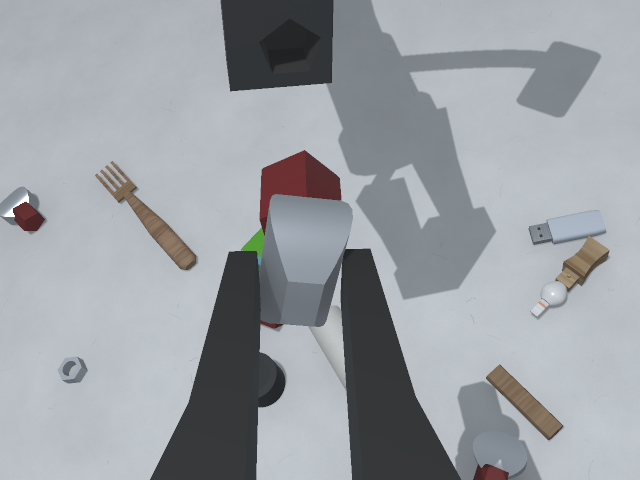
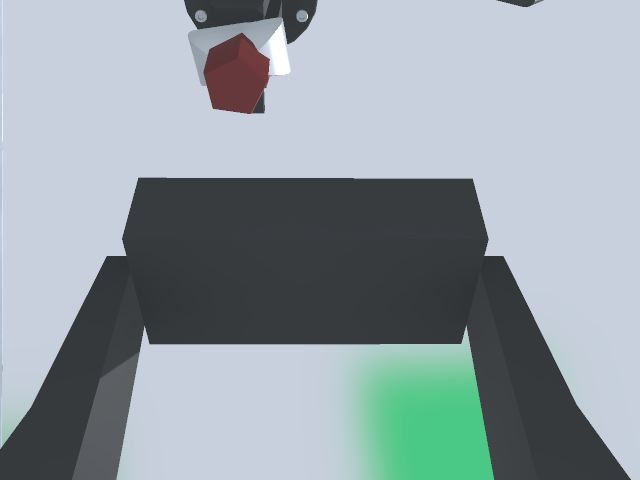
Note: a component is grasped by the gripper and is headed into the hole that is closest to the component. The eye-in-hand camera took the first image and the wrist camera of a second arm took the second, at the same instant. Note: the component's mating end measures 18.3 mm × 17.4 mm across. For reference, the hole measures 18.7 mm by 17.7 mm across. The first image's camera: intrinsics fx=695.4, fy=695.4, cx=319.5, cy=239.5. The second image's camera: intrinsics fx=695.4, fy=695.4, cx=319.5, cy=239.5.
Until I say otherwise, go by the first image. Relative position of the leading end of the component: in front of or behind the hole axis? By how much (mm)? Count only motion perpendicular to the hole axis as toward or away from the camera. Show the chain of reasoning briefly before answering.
The first image: tip at (299, 180), hole at (290, 49)
The second image: tip at (234, 88), hole at (210, 223)
Let g be the gap along the axis, d the offset away from the first image's camera, and s the offset to the right in the first image
s ≈ -6.1 mm
In the first image it looks 29.4 mm out along the axis: 0.49 g + 0.87 d + 0.02 s = 29.4
In the second image it looks 39.0 mm out along the axis: 0.69 g - 0.01 d + 0.72 s = 39.0
Solving: g = 62.9 mm, d = -1.5 mm
=> in front, 1.5 mm
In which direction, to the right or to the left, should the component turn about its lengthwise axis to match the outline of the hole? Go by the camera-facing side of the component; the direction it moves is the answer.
left
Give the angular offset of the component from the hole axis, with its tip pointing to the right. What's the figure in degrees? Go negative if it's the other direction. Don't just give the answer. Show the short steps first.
Tip at (299, 180)
30 mm back along its center line: (300, 274)
If it were straight, that would be at (319, 272)
The difference has a component of 18.6 px to the left
At about 4.87 px/mm, that's 18.6 / 4.87 = 3.8 mm
Its back end leans asin(3.8 / 30) = 7° that way, so its tip points to the right
=> 7
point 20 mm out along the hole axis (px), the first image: (299, 84)
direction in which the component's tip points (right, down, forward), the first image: [-0.03, -0.70, 0.71]
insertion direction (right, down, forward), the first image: [-0.16, -0.69, 0.71]
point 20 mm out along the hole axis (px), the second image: (218, 164)
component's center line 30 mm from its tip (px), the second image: (241, 47)
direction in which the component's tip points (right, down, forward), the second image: [0.02, 0.61, -0.79]
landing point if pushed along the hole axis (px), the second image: (213, 243)
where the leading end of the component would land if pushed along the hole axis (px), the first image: (269, 50)
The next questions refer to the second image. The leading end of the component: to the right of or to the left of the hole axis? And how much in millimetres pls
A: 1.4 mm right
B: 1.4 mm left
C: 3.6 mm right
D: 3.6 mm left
A
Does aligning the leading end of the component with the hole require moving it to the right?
no
